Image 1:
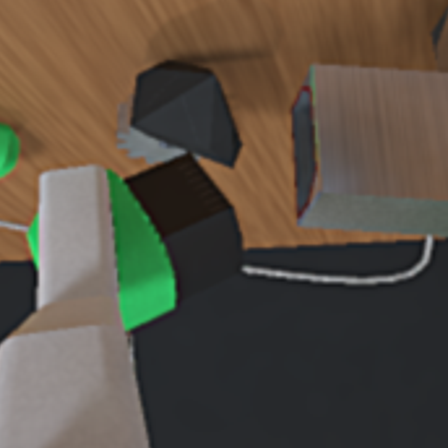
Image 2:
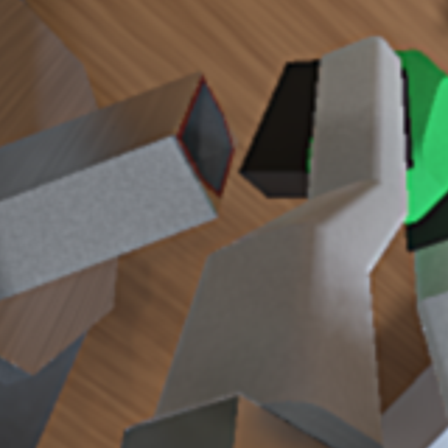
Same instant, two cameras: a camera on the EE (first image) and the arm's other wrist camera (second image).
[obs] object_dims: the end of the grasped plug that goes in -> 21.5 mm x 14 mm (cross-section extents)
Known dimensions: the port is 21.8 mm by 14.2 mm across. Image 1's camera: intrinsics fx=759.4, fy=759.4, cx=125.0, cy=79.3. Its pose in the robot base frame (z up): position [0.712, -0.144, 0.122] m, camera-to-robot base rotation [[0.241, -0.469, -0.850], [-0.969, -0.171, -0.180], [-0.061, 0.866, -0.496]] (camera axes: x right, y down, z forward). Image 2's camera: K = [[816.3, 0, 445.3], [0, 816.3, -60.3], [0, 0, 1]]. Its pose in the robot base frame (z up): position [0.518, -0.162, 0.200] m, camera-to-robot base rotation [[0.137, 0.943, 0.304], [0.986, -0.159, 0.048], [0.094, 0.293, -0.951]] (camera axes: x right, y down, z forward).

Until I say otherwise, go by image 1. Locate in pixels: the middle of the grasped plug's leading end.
(212, 203)
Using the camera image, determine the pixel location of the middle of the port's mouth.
(303, 146)
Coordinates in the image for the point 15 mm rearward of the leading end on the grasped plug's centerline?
(137, 237)
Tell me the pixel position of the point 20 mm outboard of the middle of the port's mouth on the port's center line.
(196, 139)
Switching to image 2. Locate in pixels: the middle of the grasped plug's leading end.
(284, 136)
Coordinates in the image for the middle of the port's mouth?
(209, 138)
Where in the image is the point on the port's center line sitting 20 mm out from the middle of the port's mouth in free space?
(308, 101)
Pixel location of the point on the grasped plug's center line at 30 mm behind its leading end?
(434, 132)
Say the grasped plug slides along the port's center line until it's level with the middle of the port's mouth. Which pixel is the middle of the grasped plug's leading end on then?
(194, 170)
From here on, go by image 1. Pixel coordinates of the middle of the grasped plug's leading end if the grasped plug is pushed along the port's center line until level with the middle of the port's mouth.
(306, 209)
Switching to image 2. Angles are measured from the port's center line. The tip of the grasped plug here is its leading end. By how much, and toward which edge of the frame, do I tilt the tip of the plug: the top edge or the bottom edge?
14° toward the bottom edge
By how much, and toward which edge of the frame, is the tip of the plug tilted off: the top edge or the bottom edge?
14° toward the top edge
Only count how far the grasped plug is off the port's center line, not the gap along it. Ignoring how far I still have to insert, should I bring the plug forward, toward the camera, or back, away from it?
I should bring it back.
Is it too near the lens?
Yes
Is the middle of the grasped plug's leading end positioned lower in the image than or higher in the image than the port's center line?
Lower
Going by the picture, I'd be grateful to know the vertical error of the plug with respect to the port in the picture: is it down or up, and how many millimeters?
Down, 4 mm
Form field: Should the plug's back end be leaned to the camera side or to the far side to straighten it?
The back end should be leaned 26° to the far side.
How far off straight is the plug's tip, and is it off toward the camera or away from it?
26°, away from the camera
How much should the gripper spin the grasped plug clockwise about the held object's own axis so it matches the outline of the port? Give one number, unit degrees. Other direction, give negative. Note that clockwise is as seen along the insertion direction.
+22
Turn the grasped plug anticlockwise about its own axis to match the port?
No
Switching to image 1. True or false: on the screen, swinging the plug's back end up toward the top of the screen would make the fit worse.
False
